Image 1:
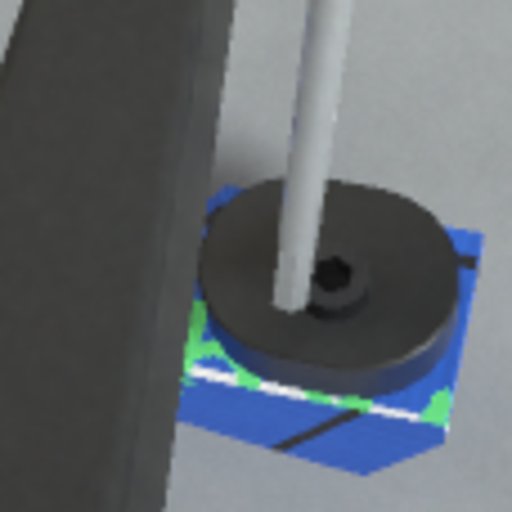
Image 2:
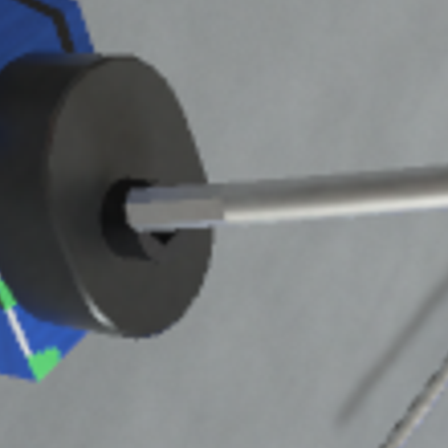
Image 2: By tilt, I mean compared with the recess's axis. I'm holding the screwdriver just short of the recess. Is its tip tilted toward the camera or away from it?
Toward the camera.

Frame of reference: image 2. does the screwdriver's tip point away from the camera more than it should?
no

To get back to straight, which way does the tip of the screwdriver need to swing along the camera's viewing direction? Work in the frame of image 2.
Away from the camera

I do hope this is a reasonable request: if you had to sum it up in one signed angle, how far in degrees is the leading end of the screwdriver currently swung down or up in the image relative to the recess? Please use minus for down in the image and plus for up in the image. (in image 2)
-9°

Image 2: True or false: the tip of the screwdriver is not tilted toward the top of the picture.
True

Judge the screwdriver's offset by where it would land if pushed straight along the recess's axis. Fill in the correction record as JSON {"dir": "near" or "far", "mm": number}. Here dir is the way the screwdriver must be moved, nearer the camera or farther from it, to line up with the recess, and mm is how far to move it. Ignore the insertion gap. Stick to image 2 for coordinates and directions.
{"dir": "far", "mm": 5.4}

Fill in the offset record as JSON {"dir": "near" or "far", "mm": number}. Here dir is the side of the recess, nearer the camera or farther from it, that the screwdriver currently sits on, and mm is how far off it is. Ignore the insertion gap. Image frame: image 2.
{"dir": "near", "mm": 5.4}

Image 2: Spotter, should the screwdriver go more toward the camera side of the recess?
No

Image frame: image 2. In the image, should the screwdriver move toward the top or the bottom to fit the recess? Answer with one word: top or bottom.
bottom
